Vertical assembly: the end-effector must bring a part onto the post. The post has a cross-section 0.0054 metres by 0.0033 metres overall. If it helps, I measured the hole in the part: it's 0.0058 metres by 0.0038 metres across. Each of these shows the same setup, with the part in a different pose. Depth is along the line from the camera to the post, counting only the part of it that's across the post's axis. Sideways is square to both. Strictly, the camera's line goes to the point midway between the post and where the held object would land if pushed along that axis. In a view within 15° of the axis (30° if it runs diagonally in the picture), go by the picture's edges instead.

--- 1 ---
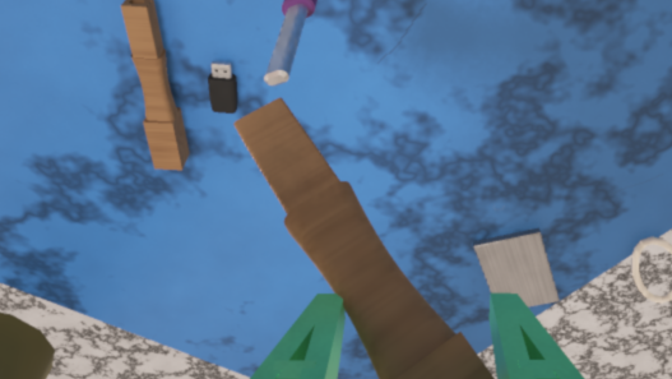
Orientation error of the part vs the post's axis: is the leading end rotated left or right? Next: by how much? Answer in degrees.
Left, 34 degrees
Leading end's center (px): [263, 121]

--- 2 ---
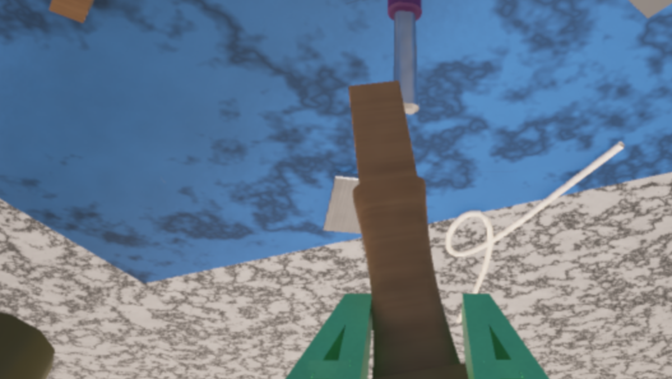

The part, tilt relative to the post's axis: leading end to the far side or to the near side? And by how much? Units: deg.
Far side, 2 degrees

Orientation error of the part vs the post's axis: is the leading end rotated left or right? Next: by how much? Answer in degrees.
Left, 8 degrees
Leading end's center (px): [374, 96]

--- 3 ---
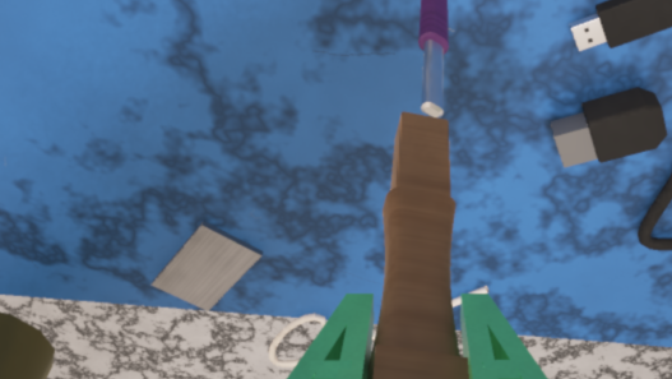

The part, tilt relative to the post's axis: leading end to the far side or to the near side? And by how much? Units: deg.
0 degrees

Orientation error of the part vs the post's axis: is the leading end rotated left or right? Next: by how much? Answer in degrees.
Left, 1 degree
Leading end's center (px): [421, 129]

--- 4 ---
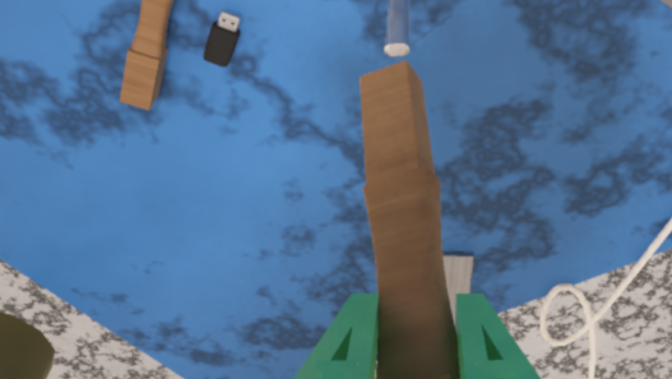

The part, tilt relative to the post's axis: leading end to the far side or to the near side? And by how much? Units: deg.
Near side, 18 degrees

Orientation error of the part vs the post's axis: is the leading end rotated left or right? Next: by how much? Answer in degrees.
Left, 7 degrees
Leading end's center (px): [391, 78]

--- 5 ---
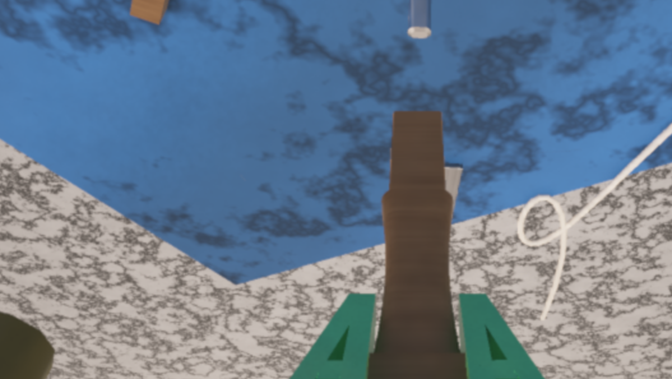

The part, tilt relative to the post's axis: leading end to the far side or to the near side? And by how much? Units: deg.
Far side, 11 degrees

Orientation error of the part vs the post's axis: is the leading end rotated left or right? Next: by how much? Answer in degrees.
Left, 1 degree
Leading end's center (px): [417, 125]

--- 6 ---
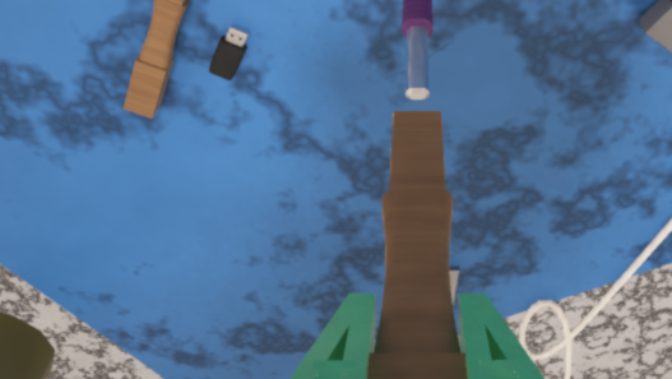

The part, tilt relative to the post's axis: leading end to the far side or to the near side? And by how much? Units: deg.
0 degrees

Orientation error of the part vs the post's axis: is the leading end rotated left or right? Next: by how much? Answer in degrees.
0 degrees
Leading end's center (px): [417, 125]

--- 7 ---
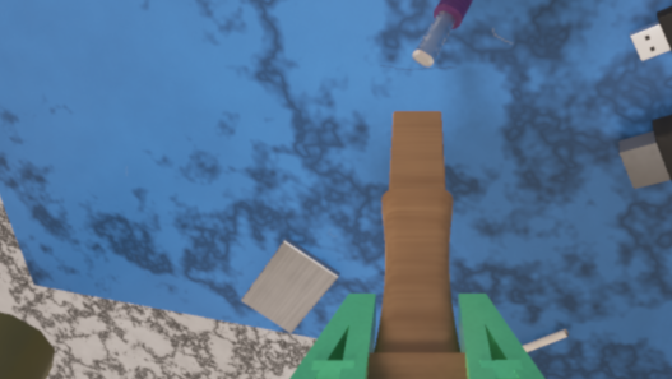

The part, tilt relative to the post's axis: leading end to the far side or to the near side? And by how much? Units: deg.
Near side, 2 degrees

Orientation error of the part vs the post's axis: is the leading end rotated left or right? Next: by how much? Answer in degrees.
Left, 16 degrees
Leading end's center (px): [417, 125]

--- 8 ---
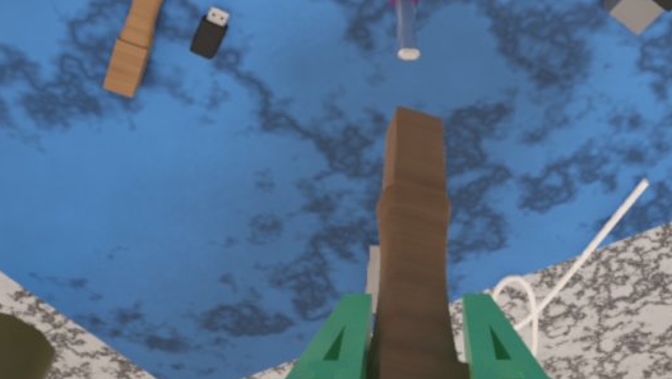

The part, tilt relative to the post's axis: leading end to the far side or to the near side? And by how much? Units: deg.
0 degrees

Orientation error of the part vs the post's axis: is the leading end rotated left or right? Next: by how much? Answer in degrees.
Right, 3 degrees
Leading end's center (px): [414, 125]
